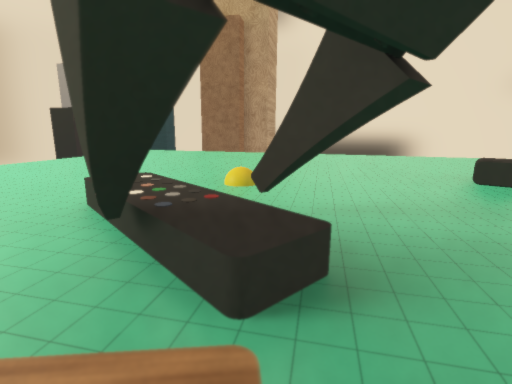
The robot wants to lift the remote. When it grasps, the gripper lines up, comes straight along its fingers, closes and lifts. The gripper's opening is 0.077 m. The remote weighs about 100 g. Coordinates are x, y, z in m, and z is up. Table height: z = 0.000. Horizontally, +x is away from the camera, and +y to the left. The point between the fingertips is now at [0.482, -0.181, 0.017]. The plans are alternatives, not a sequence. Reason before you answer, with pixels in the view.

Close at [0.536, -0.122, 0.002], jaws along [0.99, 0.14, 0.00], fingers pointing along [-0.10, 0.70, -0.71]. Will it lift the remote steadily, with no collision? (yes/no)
Open fingertips: [142, 187] and [109, 212]
Their height above the table: 0.002 m
Way in: a finger hits the remote at [151, 187].
Answer: no

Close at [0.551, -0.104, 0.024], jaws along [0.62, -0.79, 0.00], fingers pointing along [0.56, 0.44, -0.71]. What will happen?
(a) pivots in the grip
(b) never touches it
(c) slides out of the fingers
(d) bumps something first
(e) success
Open fingertips: [47, 168] and [163, 161]
Their height above the table: 0.024 m
Way in: clear.
Between the pads: nothing. They close 0.005 m to the side of it.
Answer: b

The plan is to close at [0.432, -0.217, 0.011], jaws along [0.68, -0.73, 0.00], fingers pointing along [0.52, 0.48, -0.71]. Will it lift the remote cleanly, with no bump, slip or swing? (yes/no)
Open fingertips: [166, 283] and [337, 220]
Their height above the table: 0.011 m
Way in: clear.
The fingers overlap it by 0.013 m from their tips.
Width at the pads: 0.043 m
Once gripped, the pads press on it head-on.
Weight: about 100 g
Center of mass: [170, 210]
The pads can hold that.
Answer: yes
